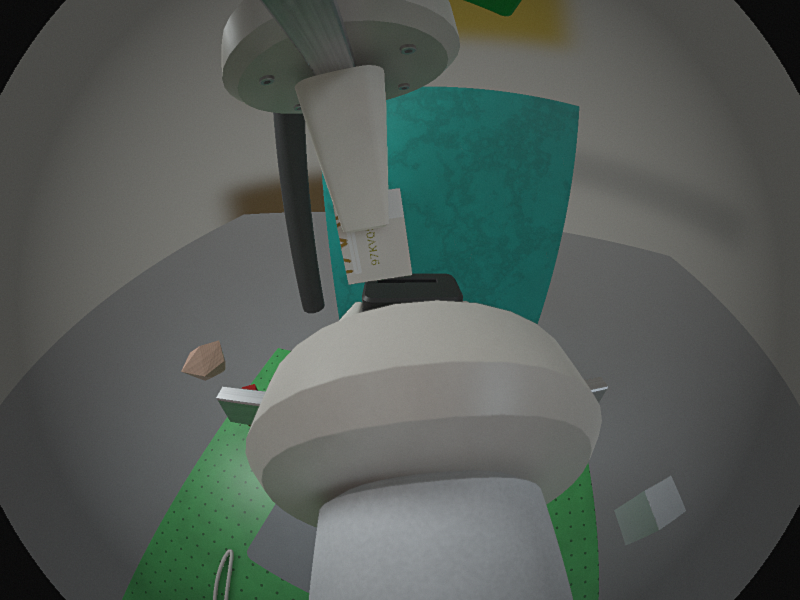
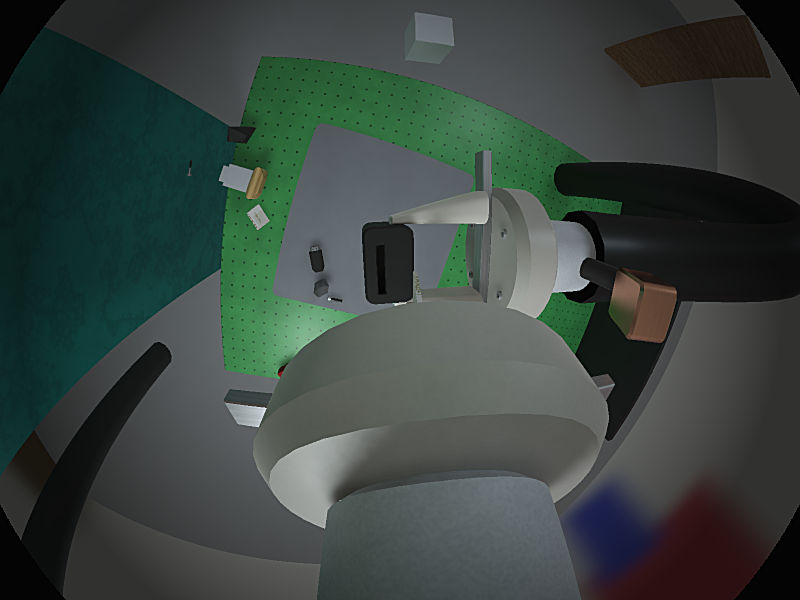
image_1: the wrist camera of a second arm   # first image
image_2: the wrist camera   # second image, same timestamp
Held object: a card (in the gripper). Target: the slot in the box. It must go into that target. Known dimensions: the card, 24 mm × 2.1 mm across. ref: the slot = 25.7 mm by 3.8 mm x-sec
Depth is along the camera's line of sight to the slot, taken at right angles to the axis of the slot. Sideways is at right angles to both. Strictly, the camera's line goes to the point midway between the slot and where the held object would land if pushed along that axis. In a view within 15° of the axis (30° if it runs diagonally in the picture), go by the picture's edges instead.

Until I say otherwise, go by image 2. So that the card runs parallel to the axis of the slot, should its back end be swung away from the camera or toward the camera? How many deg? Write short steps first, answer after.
Leading end at [415, 293]
10 mm back along its center line: [416, 303]
If it were straight, that would be at [418, 300]
The difference has a component of 1.7 px away from the camera
At about 1.96 px/mm, that's 1.7 / 1.96 = 0.9 mm
Its back end leans asin(0.9 / 10) = 5° that way, so its leading end points toward the camera
Answer: 5° toward
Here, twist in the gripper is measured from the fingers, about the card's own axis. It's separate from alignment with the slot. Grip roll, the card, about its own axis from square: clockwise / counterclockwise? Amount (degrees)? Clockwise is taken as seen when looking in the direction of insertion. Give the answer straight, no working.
0°
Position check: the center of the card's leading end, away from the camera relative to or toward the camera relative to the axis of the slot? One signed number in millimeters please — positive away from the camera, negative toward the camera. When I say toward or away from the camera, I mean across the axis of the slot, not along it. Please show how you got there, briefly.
Image 2: leading end at [415, 293], slot at [381, 270]
Image 1: leading end at [380, 279], slot at [407, 280]
Let g be the gap along the axis, d the offset away from image 2's camera, and s the offset to the right in image 2
s ≈ 10.6 mm
In image 2 it looks 15.9 mm out along the axis: 0.25 g + 0.96 d - 0.15 s = 15.9
In image 1 it looks 0.4 mm out along the axis: 0.91 g - 0.18 d - 0.38 s = 0.4
Solving: g = 8.1 mm, d = 16.1 mm
Answer: 16.1
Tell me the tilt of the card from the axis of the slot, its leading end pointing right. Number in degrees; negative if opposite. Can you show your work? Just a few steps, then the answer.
Leading end at [415, 293]
10 mm back along its center line: [416, 303]
If it were straight, that would be at [418, 300]
The difference has a component of 3.6 px left
At about 2.13 px/mm, that's 3.6 / 2.13 = 1.7 mm
Its back end leans asin(1.7 / 10) = 10° that way, so its leading end points right
Answer: 10
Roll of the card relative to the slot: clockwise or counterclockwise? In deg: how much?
1° counterclockwise
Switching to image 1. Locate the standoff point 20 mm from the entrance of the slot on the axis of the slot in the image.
[407, 236]
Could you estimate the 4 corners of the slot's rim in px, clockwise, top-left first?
[378, 278], [435, 278], [437, 282], [377, 282]
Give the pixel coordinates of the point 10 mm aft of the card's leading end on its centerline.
[375, 253]
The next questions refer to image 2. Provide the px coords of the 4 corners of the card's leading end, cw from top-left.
[412, 271], [417, 271], [416, 313], [412, 313]
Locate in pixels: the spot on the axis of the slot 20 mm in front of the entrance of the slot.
[384, 281]
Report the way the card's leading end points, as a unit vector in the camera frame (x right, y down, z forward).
[-0.01, -0.47, 0.88]
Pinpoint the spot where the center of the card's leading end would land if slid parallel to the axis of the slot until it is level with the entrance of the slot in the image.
[412, 288]
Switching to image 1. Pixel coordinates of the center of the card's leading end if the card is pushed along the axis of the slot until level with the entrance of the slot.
[380, 297]
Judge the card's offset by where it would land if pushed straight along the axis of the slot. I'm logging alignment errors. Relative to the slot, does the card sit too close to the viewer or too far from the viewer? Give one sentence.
It sits too close to the viewer.
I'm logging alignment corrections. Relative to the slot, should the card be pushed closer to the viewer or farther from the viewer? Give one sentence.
It should be pushed farther from the viewer.
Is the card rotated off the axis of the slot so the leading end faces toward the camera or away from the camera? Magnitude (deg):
7° toward
